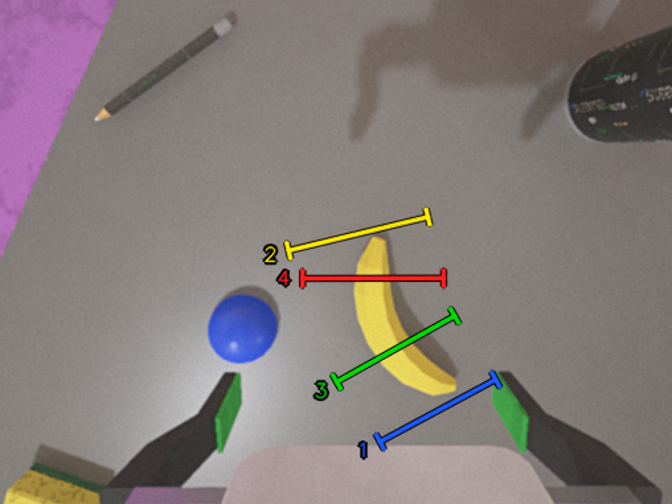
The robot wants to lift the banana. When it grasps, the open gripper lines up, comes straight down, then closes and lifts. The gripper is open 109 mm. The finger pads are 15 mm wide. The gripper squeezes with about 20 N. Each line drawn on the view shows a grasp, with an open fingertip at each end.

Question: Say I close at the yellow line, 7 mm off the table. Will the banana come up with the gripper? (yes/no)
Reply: no
